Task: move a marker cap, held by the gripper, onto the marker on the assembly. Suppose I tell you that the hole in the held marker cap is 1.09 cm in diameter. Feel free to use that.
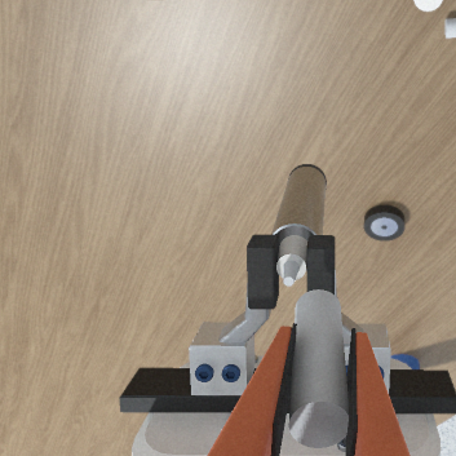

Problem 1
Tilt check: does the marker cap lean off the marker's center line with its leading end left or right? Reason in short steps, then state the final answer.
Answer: Leading end at [318, 308]
30 mm back along its center line: [319, 383]
If it were straight, that would be at [313, 376]
The difference has a component of 6.6 px right
At about 4.34 px/mm, that's 6.6 / 4.34 = 1.5 mm
Its rear end leans asin(1.5 / 30) = 3° that way, so its leading end points left
Answer: Left

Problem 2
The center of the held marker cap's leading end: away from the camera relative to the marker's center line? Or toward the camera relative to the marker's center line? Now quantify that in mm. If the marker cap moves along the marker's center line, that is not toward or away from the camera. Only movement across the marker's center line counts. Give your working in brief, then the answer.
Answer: Leading end at [318, 308], marker at [288, 281]
Gap along the axis ≈ 1.8 mm
Pushed straight on, it lands at [318, 305]
Its miss has a component of 20.2 px away from the camera
Scale that way ≈ 3.12 px/mm
Offset = 20.2 / 3.12 = 6.5 mm
Answer: 6.5 mm away

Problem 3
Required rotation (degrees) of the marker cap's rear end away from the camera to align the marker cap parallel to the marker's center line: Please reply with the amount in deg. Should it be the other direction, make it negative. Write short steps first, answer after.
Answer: If it were straight, the marker cap would be seen about 31° from end-on
It's seen about 34° from end-on
Its rear end leans 34 - 31 = 3° away from the camera, so its leading end points toward the camera
Answer: -3
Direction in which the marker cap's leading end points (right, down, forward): [-0.06, -0.38, 0.92]
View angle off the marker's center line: 28°
